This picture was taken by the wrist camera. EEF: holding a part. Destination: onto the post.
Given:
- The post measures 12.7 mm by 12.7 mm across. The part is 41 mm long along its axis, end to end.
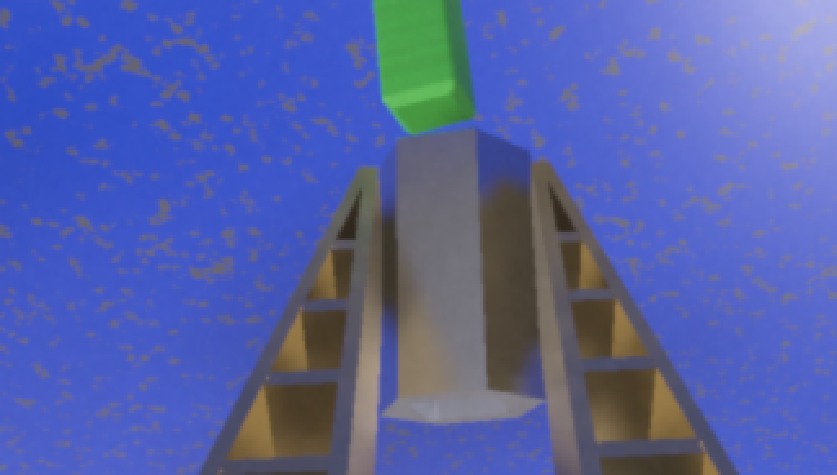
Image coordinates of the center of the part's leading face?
(453, 159)
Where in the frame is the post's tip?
(431, 114)
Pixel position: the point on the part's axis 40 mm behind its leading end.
(461, 403)
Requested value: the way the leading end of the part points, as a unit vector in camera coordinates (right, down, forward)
[-0.05, -0.90, 0.43]
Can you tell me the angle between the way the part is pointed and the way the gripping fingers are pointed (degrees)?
32.7 deg
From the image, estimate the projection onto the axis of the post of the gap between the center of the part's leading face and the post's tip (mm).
6 mm
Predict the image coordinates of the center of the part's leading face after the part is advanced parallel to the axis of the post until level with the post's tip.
(449, 128)
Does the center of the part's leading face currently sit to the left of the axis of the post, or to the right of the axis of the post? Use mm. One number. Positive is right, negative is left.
3
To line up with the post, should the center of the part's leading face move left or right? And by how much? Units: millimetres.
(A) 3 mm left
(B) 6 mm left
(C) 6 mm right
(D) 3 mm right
A
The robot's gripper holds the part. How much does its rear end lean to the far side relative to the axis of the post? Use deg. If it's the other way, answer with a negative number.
3.9
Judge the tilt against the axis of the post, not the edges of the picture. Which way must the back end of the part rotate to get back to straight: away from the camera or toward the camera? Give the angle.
Toward the camera, 3.9°
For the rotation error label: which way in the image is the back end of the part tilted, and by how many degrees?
Left, 4.9°
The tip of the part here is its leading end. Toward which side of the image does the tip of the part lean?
Right
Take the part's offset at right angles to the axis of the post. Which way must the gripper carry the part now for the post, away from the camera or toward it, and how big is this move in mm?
Toward the camera, 5 mm.
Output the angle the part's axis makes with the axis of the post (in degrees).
6.3 deg
